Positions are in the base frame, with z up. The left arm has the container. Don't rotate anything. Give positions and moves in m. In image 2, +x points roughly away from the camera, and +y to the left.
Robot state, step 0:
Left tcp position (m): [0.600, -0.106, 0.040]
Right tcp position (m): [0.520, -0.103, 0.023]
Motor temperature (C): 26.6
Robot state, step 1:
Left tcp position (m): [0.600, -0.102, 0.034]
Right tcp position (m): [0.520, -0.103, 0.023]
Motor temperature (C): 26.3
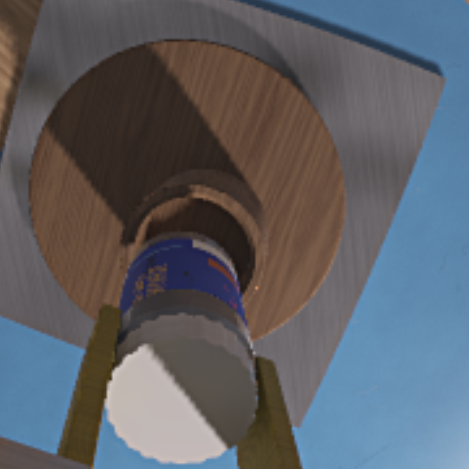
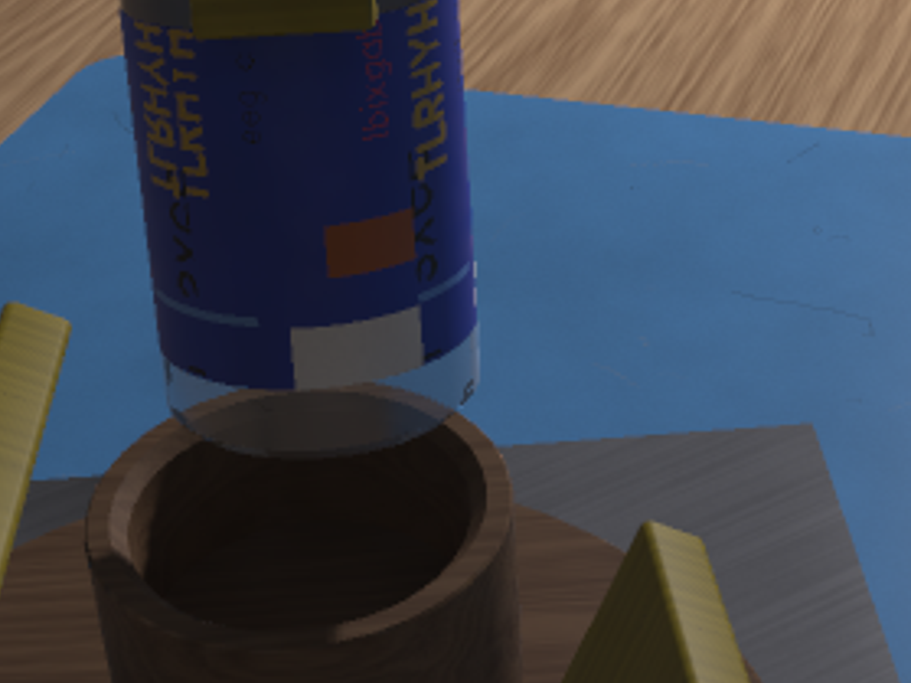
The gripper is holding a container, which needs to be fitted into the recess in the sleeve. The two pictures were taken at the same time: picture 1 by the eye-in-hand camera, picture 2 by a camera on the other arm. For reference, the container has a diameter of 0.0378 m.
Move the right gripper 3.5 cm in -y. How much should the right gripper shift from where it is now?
[0.000, -0.035, 0.000]
